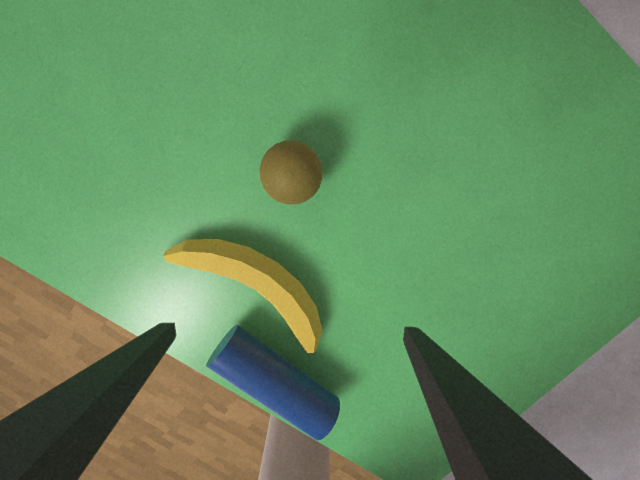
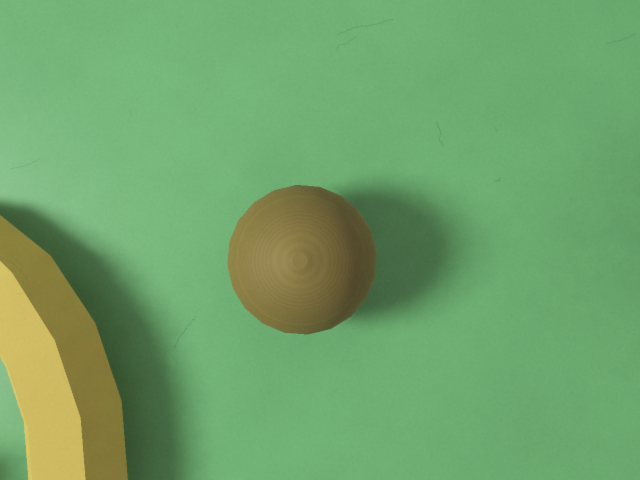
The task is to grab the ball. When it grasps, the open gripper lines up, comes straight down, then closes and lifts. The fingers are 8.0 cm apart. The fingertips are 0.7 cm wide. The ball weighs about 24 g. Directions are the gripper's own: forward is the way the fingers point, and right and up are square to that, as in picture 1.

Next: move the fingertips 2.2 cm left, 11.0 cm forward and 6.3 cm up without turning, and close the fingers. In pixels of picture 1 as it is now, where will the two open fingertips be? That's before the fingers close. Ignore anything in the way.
[210, 145] and [334, 147]

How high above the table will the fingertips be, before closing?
2.7 cm

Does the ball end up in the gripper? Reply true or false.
false
